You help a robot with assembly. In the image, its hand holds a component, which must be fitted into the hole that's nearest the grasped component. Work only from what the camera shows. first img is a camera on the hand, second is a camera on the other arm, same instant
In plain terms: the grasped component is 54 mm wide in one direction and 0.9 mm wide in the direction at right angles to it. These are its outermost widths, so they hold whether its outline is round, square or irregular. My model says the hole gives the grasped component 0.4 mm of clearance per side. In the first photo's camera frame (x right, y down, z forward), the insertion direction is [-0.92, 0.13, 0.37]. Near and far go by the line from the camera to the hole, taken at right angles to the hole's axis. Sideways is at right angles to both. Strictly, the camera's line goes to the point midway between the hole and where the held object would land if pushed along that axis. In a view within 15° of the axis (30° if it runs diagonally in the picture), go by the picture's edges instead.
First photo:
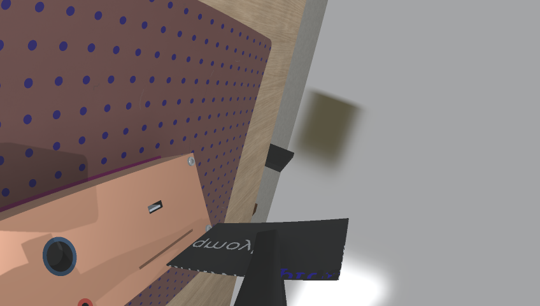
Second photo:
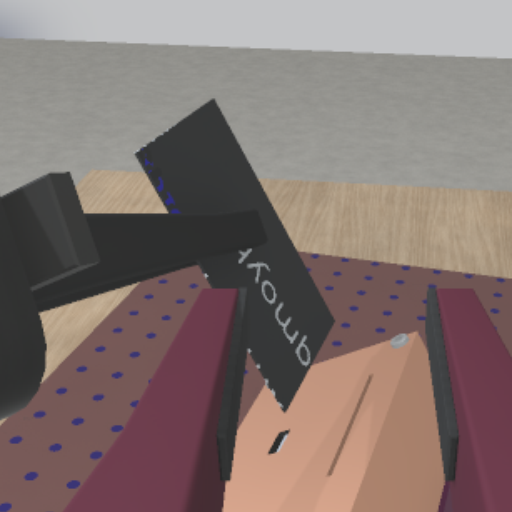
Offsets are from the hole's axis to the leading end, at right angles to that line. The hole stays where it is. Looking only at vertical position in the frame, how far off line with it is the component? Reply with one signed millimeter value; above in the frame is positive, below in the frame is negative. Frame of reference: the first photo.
+5.0 mm
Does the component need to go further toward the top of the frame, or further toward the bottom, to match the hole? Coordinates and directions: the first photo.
Further toward the bottom
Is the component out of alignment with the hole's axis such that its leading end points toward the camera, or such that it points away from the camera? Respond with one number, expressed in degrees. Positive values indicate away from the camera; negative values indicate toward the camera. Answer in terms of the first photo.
0
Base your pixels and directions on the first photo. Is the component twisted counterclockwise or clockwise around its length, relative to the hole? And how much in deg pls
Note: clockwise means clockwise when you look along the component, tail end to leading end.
0°
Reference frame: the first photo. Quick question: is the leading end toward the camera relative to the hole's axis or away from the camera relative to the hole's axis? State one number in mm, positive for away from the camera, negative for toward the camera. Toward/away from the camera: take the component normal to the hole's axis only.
0.1
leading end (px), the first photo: [194, 242]
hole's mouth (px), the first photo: [168, 247]
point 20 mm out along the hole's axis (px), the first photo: [192, 250]
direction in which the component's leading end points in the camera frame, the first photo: [-0.92, 0.13, 0.37]
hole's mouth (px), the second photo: [352, 420]
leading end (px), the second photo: [311, 363]
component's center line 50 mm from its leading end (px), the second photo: [236, 227]
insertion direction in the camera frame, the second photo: [0.45, 0.86, 0.23]
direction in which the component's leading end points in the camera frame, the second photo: [0.45, 0.86, 0.23]
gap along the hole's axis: 21.8 mm
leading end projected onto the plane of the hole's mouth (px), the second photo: [342, 419]
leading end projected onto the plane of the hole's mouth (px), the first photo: [169, 239]
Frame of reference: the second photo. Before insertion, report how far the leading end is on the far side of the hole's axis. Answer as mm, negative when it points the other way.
4.4
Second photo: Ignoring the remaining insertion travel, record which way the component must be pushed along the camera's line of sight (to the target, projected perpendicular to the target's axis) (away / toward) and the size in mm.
Toward, 4.4 mm
